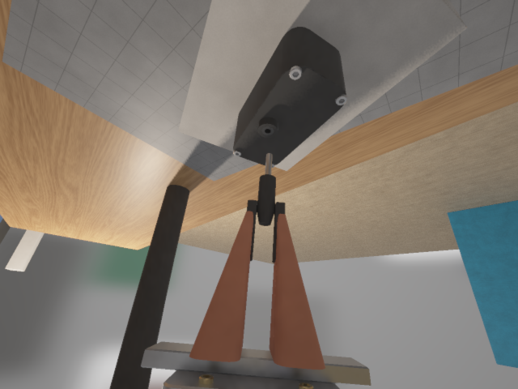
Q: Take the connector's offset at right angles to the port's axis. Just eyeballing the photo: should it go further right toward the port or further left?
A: It should go further left.
